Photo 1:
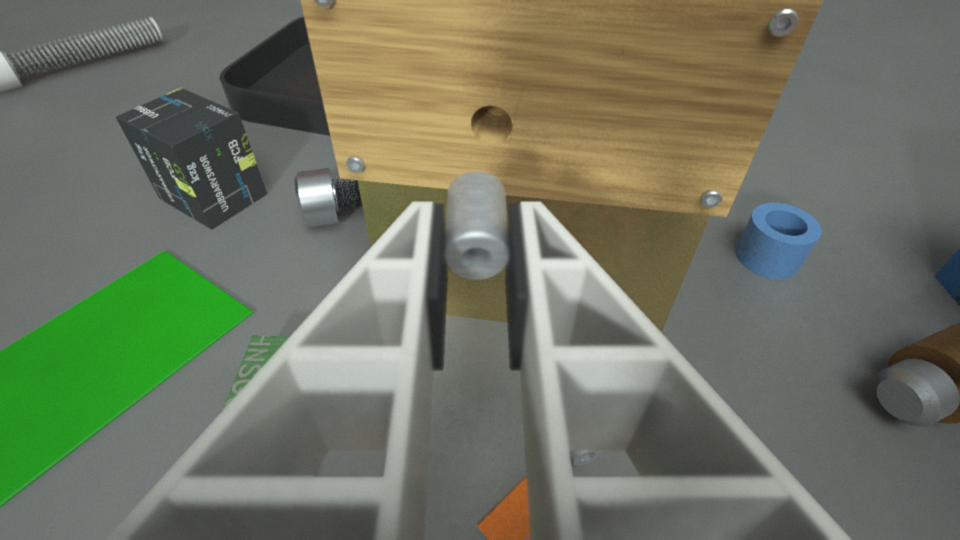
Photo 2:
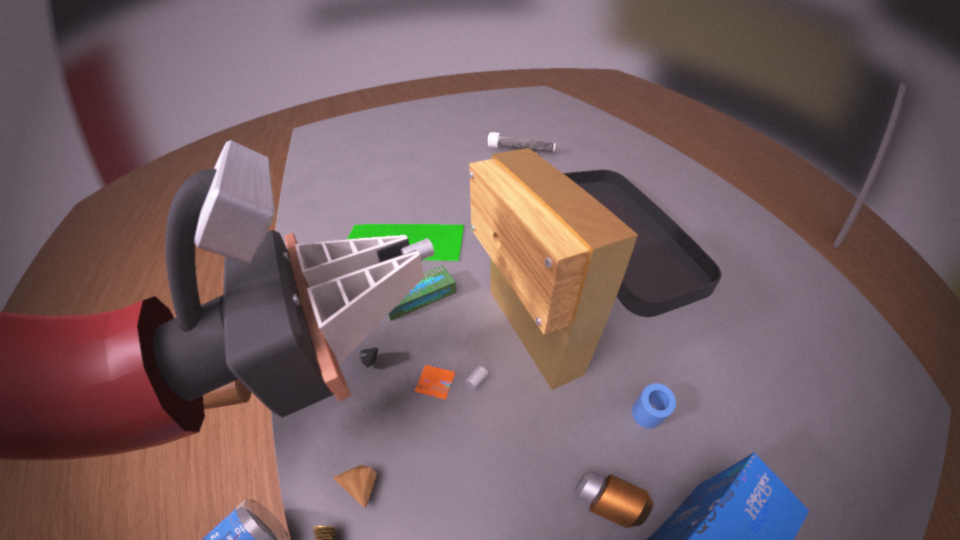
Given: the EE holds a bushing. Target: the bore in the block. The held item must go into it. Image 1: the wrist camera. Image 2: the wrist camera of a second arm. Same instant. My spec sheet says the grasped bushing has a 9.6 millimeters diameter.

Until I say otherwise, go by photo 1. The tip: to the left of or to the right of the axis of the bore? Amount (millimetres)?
0.7 mm right
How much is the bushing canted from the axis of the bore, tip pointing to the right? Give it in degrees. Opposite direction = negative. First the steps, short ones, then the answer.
Tip at [476, 195]
10 mm back along its center line: [476, 236]
If it were straight, that would be at [466, 235]
The difference has a component of 10.5 px to the right
At about 6.58 px/mm, that's 10.5 / 6.58 = 1.6 mm
Its back end leans asin(1.6 / 10) = 9° that way, so its tip points to the left
Answer: -9
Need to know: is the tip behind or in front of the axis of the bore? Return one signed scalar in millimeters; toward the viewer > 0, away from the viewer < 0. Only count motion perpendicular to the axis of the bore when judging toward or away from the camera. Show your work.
Photo 1: tip at [476, 195], bore at [491, 124]
Photo 2: tip at [430, 246], bore at [496, 240]
Let g be the gap along the axis, d the offset away from photo 1's camera, and s the offset to the right in photo 1
s ≈ 0.7 mm
In photo 1 it looks 11.4 mm out along the axis: 0.51 g + 0.86 d = 11.4
In photo 2 it looks 34.9 mm out along the axis: 0.94 g + 0.28 d - 0.21 s = 34.9
Solving: g = 40.5 mm, d = -10.8 mm
Answer: 10.8
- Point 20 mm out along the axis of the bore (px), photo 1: [478, 174]
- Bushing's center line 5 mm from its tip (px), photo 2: [421, 250]
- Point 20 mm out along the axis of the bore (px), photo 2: [464, 249]
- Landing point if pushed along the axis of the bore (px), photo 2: [499, 228]
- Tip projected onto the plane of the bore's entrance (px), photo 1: [505, 82]
